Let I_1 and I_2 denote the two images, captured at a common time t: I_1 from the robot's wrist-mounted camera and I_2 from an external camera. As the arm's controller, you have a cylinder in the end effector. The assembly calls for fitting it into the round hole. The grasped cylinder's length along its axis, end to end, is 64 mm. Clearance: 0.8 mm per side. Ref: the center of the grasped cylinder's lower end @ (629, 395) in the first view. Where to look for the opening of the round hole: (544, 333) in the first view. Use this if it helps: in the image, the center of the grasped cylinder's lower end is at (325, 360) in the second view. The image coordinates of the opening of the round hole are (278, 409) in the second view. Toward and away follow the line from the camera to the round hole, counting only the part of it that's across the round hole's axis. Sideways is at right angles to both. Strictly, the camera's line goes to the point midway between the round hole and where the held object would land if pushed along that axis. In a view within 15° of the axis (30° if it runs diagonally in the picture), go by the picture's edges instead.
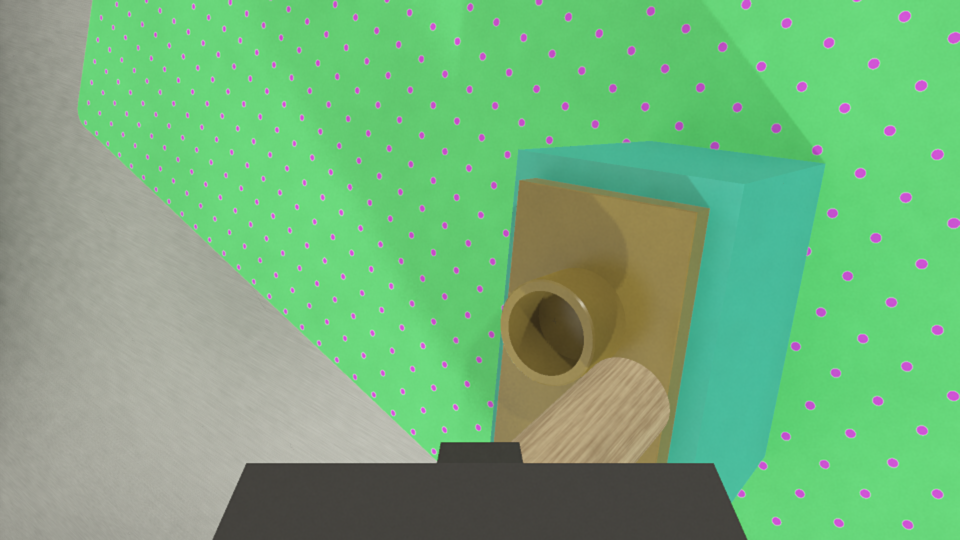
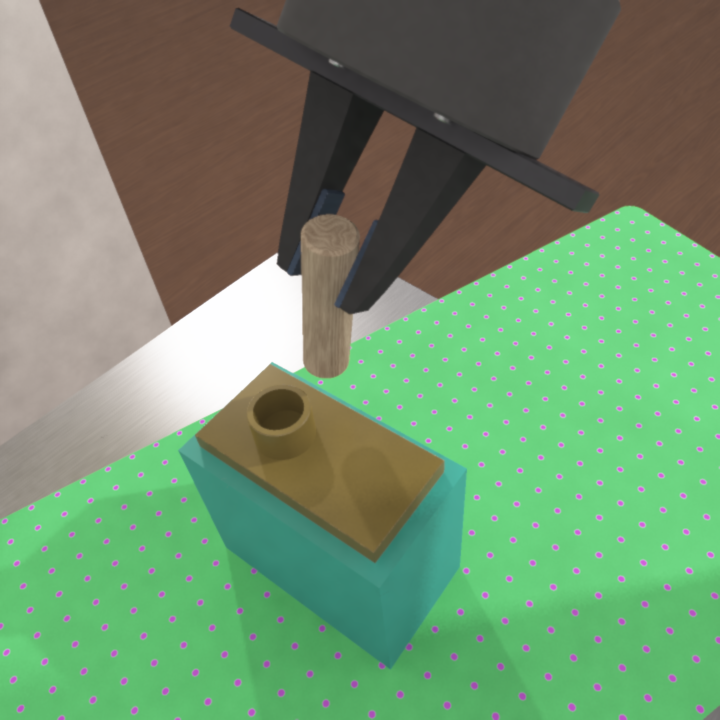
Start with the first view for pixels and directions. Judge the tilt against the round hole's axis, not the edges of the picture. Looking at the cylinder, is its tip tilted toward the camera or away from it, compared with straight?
toward
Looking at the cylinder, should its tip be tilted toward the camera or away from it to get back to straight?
away
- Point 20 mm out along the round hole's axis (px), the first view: (490, 359)
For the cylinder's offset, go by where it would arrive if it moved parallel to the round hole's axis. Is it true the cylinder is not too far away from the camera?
Yes
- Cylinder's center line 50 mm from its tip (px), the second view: (329, 265)
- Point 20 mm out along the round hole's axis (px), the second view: (268, 372)
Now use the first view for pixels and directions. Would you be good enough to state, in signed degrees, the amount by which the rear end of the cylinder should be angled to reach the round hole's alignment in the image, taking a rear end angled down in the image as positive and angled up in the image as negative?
-7°
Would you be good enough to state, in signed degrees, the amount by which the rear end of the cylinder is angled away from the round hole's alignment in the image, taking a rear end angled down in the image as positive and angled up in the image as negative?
+7°
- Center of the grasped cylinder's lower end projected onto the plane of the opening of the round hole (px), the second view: (327, 372)
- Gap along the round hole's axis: 7 mm
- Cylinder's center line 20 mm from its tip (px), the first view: (576, 451)
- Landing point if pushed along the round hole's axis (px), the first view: (643, 385)
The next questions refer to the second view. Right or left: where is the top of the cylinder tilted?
right
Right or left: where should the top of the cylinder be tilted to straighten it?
left
